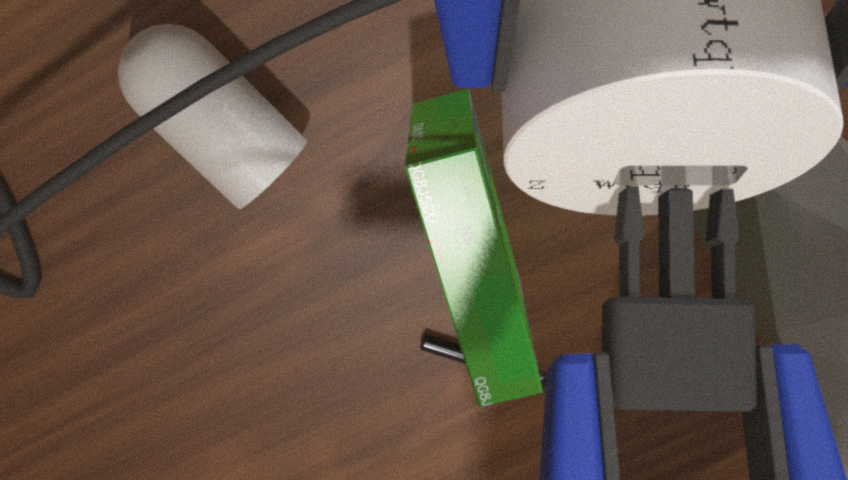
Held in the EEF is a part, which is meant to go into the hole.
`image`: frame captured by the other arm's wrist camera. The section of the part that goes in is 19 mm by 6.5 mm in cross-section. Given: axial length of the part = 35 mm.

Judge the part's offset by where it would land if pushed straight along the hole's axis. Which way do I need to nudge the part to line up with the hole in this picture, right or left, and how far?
Right, 0.9 mm
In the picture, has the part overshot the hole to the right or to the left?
It has overshot to the left.
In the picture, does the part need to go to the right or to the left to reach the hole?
It needs to go to the right.
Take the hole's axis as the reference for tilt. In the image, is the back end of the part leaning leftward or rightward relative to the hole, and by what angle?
Leftward, 5°
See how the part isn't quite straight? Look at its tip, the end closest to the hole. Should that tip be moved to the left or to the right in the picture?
Left
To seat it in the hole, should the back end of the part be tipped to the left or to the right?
right
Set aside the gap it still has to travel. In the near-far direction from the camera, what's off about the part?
It's too far from the camera.
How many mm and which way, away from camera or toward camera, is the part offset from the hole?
2.8 mm away from the camera.
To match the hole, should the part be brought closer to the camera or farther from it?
Closer
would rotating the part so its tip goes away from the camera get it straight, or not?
yes
